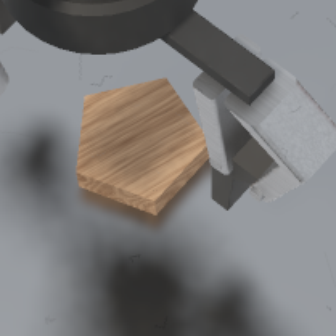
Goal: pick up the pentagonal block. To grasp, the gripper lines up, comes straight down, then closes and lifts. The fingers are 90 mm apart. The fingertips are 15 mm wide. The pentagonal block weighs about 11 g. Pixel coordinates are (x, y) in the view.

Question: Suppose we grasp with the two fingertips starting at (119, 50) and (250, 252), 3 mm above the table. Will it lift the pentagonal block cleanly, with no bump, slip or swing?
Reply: Yes
